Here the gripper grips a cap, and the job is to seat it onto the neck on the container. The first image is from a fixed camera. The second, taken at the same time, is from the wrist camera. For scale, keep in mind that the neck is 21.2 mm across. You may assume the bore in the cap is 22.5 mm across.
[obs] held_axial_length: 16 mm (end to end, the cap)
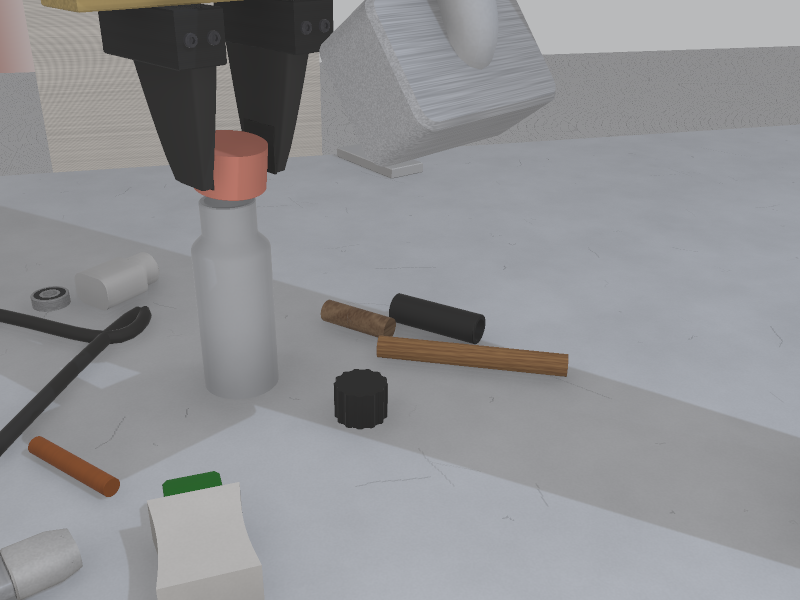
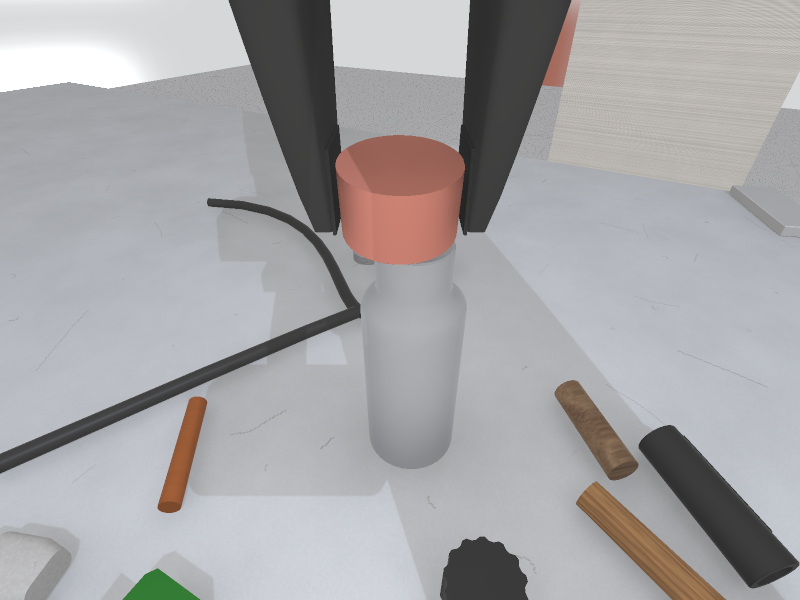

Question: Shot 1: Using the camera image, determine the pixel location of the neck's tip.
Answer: (227, 199)

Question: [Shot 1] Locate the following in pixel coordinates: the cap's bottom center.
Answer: (229, 185)

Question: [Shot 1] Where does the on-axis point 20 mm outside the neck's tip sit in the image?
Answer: (222, 147)

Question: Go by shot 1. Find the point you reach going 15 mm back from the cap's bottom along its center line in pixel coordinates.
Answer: (230, 146)

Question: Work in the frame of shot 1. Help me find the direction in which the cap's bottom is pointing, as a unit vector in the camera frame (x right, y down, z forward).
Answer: [-0.12, 0.85, 0.51]

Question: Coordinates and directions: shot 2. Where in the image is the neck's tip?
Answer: (414, 242)

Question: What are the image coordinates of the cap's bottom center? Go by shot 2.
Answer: (399, 229)

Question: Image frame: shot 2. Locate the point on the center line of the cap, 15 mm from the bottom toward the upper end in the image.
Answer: (400, 168)

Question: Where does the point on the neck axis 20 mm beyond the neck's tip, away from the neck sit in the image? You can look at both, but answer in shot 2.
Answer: (416, 165)

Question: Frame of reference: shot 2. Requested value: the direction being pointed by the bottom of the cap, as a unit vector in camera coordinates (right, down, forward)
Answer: [-0.01, 0.71, 0.70]

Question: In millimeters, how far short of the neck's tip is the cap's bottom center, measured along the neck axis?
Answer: 8.1 mm

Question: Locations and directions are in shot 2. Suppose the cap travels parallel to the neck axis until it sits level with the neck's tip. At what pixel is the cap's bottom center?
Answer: (399, 259)

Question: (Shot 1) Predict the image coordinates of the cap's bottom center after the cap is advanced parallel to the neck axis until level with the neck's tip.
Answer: (231, 207)

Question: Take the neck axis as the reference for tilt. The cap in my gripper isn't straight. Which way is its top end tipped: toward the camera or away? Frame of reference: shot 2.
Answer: Toward the camera.

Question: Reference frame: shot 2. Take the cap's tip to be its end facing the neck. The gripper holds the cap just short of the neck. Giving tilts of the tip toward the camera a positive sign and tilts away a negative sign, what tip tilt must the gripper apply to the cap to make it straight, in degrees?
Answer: +7.9°

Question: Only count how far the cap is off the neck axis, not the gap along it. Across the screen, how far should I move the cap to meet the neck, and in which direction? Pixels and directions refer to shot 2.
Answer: 3.8 mm to the right

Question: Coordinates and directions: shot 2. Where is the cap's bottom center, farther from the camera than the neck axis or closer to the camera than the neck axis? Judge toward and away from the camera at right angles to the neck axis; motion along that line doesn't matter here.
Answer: Closer

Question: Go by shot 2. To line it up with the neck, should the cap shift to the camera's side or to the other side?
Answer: the other side

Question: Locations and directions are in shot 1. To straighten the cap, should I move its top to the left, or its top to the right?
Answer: Top to the left

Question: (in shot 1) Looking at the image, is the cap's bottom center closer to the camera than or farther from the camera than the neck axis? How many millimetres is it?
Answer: Closer, 9.1 mm
